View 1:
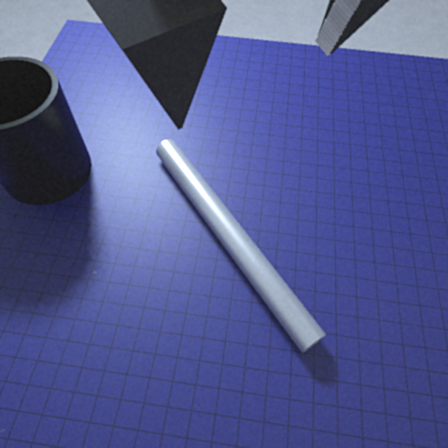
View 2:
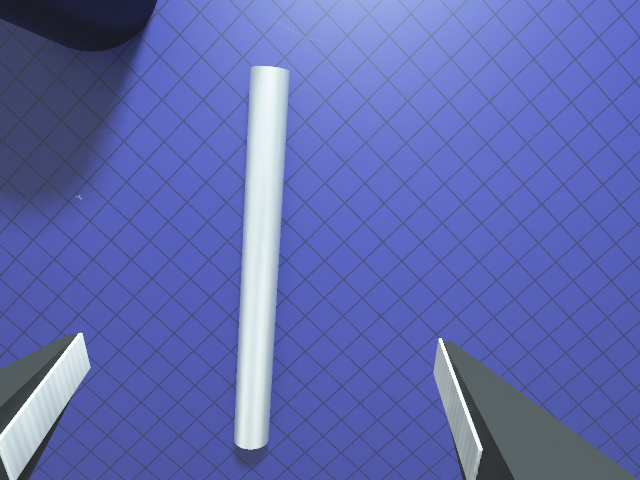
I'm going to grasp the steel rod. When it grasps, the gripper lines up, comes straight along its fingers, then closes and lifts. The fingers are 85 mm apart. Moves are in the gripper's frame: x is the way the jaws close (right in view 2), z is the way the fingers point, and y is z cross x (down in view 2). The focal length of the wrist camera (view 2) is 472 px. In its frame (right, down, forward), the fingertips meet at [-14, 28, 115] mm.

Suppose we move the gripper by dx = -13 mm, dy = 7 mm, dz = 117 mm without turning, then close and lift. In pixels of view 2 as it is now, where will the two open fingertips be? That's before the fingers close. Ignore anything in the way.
[174, 205] and [353, 208]

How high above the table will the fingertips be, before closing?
9 mm

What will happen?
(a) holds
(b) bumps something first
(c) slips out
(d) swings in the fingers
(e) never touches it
a
